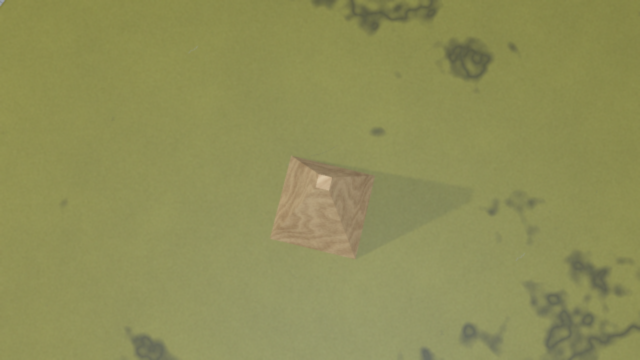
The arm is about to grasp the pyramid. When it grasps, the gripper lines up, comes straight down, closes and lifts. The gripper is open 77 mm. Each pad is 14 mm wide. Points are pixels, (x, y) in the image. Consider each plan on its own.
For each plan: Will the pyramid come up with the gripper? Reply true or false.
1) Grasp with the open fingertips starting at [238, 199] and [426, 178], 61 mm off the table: false
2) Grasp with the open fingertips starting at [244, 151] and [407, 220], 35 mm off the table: true
